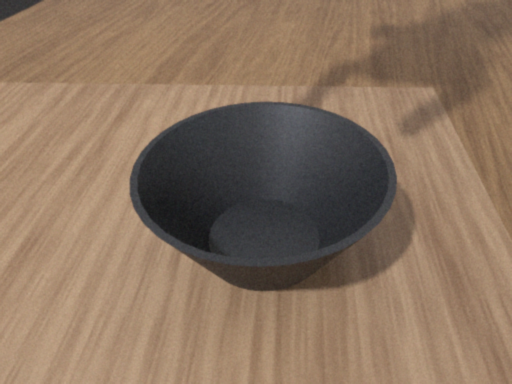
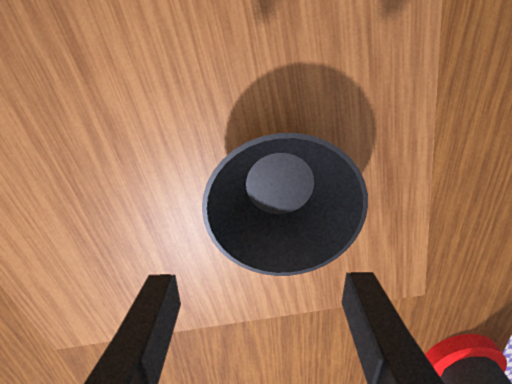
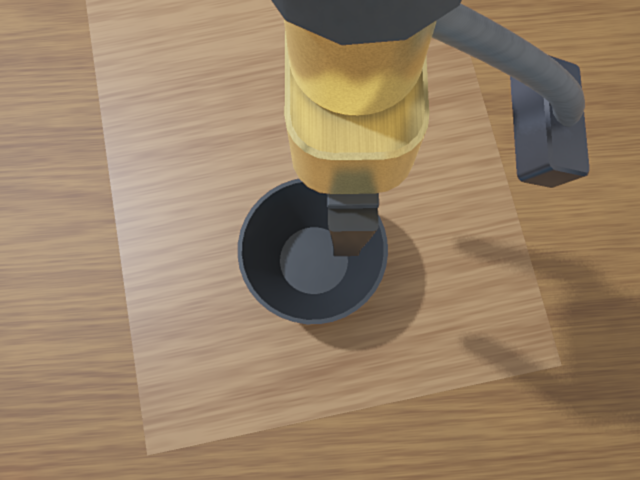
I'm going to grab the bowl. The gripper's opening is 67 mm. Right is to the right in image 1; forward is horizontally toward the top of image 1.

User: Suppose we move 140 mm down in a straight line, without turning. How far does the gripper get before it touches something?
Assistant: About 97 mm
